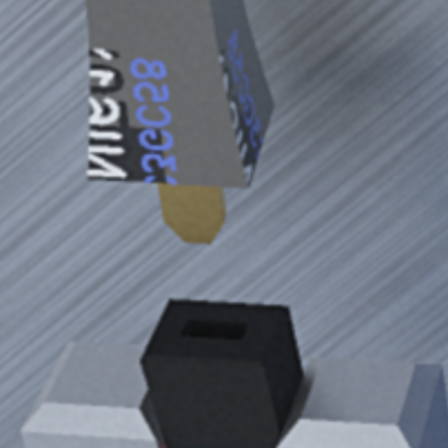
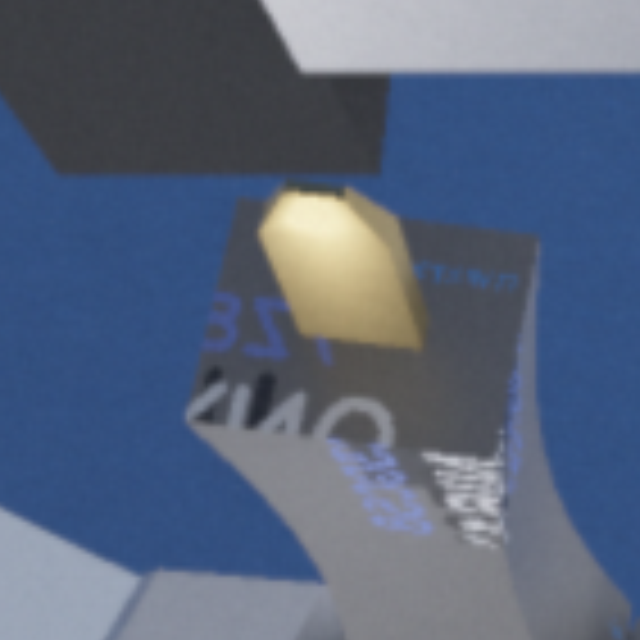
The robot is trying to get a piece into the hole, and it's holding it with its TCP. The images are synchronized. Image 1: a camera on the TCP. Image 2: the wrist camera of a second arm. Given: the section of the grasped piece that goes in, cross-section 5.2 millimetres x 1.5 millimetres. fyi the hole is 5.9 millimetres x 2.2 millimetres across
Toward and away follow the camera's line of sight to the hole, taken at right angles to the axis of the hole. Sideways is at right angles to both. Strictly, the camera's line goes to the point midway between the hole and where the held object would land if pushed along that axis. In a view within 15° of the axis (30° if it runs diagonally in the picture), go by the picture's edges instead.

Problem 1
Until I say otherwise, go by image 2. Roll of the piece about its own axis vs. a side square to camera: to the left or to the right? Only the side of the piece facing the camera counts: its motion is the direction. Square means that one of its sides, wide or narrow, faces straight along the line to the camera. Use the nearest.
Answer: left
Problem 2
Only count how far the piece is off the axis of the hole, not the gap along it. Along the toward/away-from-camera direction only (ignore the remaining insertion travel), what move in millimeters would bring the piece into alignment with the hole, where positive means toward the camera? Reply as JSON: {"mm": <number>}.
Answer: {"mm": 1.0}
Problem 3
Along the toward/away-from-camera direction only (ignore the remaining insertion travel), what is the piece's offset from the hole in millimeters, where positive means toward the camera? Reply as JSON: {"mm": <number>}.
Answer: {"mm": -1.0}
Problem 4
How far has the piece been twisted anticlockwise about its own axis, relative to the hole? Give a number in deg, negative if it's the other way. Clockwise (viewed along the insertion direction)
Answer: 5.4
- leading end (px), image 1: (198, 241)
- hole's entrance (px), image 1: (214, 329)
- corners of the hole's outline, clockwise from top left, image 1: (187, 318), (249, 322), (242, 340), (179, 336)
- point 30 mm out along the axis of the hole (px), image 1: (147, 73)
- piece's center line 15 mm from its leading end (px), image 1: (180, 113)
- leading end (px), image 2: (314, 189)
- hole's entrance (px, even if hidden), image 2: (234, 85)
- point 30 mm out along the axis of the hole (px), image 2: (436, 427)
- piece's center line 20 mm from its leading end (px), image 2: (395, 407)
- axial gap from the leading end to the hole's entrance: 10.1 mm
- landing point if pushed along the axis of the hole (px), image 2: (238, 56)
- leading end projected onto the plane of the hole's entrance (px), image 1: (219, 320)
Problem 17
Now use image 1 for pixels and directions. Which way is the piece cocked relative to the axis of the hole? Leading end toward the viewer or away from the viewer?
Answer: away
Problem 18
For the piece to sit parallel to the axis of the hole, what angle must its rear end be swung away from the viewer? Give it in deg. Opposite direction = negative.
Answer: 3.2
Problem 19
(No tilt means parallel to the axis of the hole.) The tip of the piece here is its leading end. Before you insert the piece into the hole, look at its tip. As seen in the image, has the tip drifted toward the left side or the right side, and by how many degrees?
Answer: The left side, 4.5 degrees
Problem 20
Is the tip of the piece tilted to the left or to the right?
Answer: The tip is tilted to the left.
